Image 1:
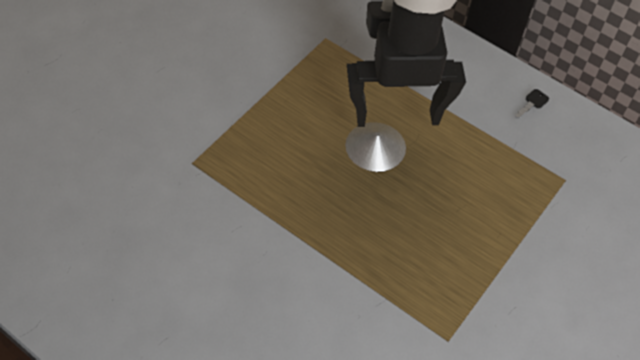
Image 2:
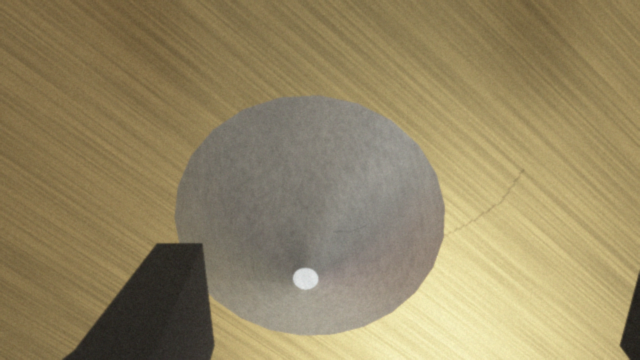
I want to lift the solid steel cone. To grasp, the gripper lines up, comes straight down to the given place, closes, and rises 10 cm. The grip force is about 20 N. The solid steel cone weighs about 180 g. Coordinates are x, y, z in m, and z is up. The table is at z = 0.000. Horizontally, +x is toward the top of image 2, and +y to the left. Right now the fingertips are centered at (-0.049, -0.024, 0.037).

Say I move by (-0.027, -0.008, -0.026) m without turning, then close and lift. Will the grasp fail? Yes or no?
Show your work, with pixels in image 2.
Open fingertips: (277, 326) and (575, 326)
Their height above the table: 0.011 m
Way in: a finger hits the solid steel cone at (273, 297).
Answer: Yes

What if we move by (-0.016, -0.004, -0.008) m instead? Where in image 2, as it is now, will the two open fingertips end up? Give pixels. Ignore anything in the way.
(246, 341) and (609, 341)

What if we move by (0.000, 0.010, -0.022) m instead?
(183, 232) and (524, 230)

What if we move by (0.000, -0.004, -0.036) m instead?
(262, 201) and (564, 199)
